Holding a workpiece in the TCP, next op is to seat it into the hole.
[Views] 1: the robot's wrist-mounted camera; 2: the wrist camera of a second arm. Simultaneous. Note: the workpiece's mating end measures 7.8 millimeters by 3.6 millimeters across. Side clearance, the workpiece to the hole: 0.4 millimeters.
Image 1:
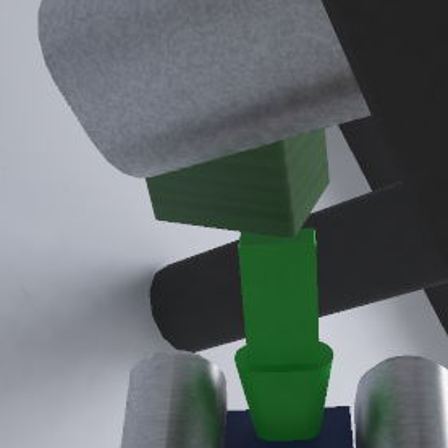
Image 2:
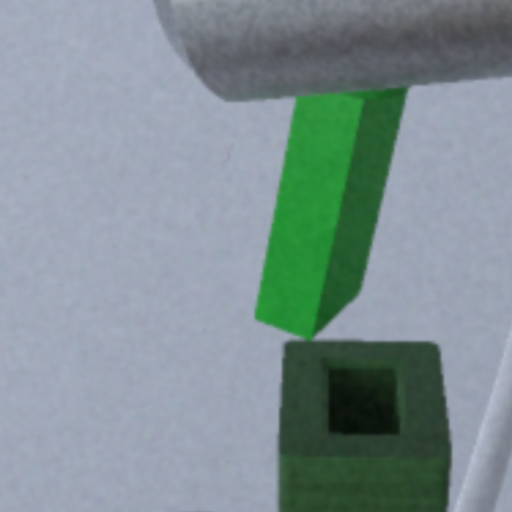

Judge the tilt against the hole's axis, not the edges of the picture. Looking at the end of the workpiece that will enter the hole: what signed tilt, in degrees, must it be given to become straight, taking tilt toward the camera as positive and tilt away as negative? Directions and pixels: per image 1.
9°
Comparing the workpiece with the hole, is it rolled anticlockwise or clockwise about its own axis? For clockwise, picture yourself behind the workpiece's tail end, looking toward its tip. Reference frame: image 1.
Clockwise
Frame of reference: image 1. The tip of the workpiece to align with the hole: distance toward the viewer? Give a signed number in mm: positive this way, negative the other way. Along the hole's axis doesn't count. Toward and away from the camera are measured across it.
2
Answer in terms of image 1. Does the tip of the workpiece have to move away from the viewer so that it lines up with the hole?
No
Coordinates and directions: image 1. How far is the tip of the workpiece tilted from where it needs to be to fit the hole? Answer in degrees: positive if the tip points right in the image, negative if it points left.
+5°
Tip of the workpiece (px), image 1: [277, 236]
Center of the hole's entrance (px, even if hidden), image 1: [243, 199]
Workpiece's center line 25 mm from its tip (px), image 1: [288, 432]
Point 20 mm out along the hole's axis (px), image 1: [269, 354]
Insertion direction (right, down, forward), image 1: [-0.11, -0.73, -0.67]
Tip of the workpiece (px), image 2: [308, 307]
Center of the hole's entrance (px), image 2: [363, 395]
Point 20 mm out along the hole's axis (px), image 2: [373, 68]
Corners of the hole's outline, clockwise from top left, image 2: [328, 361], [395, 362], [400, 431], [327, 430]
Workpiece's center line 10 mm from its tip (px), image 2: [343, 143]
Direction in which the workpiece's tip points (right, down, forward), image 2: [-0.20, 0.80, 0.56]
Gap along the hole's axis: 6 mm
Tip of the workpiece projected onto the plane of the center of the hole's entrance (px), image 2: [307, 404]
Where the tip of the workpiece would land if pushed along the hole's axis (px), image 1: [269, 181]
